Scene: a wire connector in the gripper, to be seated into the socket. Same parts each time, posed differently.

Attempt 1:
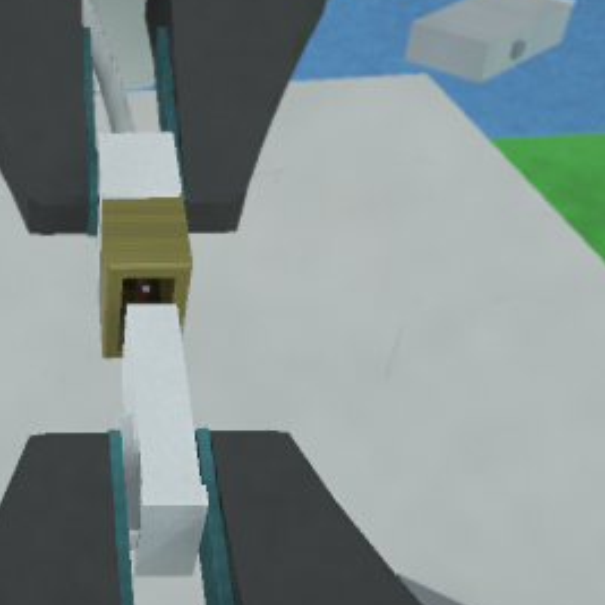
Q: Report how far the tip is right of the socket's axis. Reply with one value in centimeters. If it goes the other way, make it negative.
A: 0.00

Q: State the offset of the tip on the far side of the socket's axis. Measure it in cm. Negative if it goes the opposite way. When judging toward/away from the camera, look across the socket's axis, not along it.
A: 0.00

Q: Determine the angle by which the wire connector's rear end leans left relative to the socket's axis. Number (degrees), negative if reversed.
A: 0.0

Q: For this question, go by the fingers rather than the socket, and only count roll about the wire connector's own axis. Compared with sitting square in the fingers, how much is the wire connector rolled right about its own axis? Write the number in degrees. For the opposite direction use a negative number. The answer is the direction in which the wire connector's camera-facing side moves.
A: 0.0

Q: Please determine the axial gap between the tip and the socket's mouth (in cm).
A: 0.34

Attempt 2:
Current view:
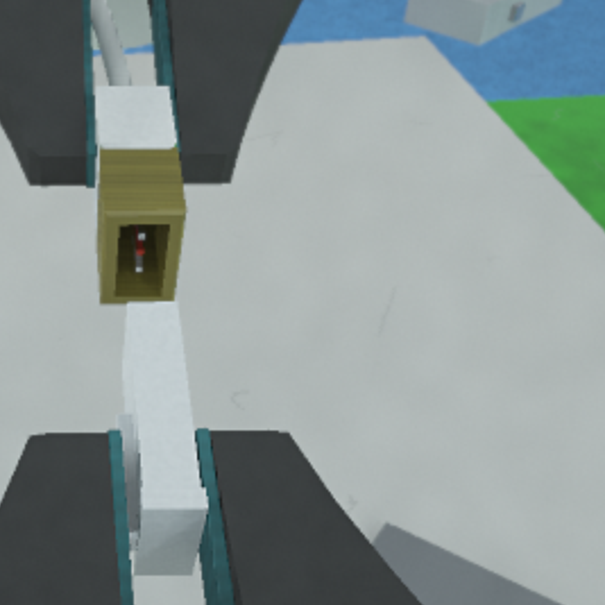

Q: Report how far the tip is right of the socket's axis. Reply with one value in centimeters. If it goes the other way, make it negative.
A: 0.00

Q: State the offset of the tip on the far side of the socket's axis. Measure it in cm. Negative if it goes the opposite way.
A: 0.00

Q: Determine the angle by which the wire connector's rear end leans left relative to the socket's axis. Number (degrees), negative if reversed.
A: 0.0

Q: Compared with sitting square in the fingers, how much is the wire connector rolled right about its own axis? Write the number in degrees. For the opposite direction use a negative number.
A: 0.0

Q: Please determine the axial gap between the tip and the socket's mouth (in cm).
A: 1.09
